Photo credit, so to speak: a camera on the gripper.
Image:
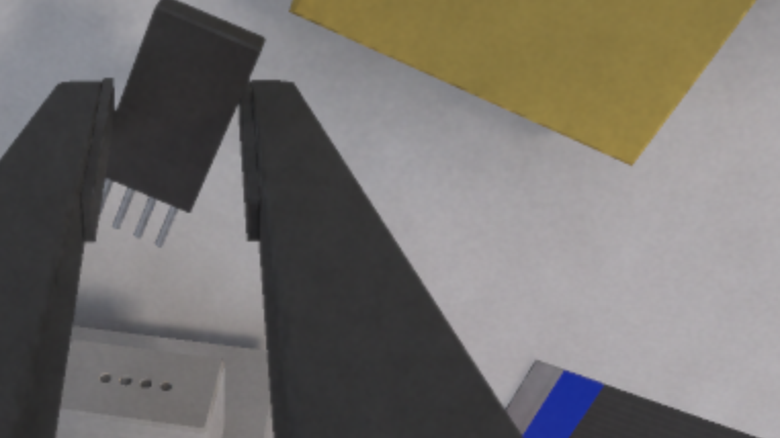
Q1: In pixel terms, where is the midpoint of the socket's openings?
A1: [135, 381]

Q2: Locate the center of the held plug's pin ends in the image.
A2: [126, 230]

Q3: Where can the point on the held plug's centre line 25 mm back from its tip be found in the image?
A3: [205, 38]

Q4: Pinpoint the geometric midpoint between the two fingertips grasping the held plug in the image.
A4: [176, 95]

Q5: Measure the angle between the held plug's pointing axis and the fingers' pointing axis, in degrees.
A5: 89°

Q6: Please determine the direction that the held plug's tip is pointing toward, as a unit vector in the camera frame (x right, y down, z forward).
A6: [-0.35, 0.82, 0.45]

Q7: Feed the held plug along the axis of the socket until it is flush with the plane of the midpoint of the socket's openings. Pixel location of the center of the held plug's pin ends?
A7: [134, 392]

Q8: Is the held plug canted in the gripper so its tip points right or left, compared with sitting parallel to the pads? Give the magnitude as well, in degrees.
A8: left, 20°

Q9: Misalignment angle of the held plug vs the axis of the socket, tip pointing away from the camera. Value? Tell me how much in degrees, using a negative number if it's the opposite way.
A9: 3

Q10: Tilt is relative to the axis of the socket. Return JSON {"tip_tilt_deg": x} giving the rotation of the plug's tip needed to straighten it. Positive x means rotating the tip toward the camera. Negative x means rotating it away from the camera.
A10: {"tip_tilt_deg": 3}

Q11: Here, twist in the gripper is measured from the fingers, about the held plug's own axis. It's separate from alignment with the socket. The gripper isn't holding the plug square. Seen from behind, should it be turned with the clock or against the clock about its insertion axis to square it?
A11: It should be turned against the clock.

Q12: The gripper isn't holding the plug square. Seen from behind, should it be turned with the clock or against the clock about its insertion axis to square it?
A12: It should be turned against the clock.

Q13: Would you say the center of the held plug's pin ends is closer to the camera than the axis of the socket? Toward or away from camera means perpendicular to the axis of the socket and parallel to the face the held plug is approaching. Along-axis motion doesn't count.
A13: yes

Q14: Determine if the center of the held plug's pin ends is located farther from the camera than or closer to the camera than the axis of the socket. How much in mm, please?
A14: closer, 1.8 mm

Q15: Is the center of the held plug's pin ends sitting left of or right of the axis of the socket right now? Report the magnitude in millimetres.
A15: left, 0.2 mm

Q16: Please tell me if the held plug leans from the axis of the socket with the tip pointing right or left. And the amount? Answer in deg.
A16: left, 20°
